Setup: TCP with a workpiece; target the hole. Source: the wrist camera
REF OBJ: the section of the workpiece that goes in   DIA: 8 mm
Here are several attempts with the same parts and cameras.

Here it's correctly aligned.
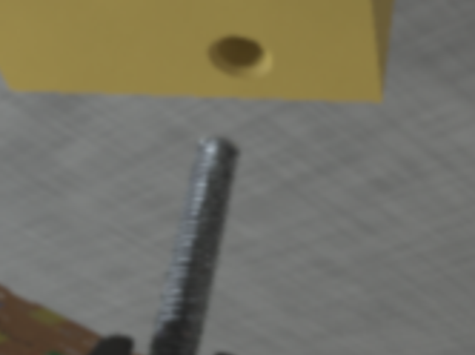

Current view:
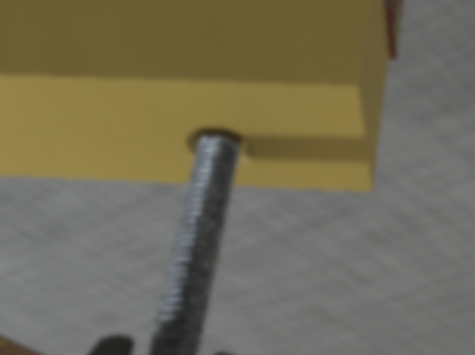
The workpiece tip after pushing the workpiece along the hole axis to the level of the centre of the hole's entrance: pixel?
(219, 147)
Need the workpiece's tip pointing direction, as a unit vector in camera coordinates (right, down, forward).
[0.11, -0.82, 0.57]

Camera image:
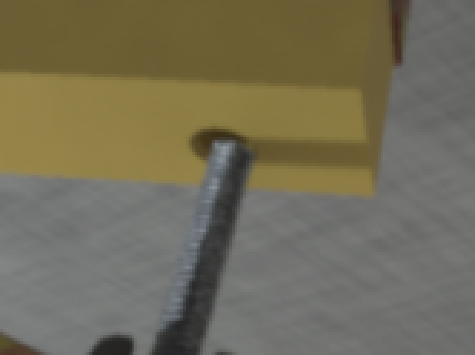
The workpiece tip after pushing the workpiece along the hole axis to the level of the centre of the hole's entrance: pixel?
(234, 151)
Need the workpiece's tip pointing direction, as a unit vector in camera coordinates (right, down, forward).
[0.16, -0.80, 0.58]

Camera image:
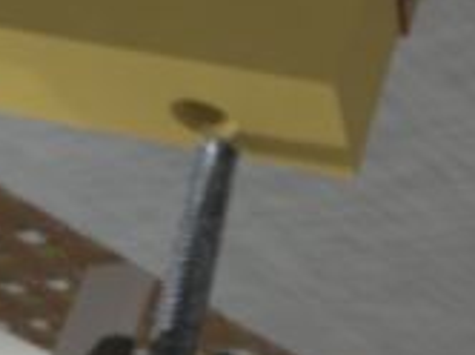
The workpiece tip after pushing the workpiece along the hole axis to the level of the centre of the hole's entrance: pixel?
(223, 138)
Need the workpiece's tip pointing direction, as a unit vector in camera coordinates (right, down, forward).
[0.11, -0.81, 0.57]

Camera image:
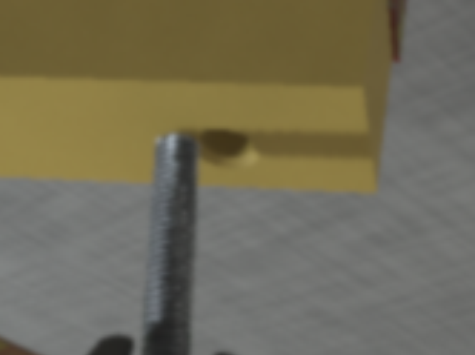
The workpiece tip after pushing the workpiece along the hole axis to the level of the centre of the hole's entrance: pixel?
(178, 141)
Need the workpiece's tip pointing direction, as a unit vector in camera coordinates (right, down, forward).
[-0.05, -0.82, 0.56]

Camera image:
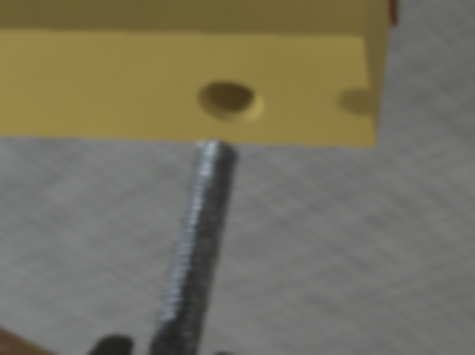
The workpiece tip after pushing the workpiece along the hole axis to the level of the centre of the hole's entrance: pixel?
(230, 101)
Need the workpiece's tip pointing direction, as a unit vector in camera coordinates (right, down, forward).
[0.10, -0.80, 0.59]

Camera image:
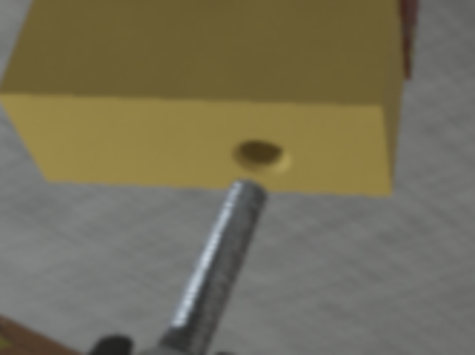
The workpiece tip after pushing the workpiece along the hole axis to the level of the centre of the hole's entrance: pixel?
(263, 120)
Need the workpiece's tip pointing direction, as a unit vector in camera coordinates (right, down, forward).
[0.19, -0.60, 0.78]
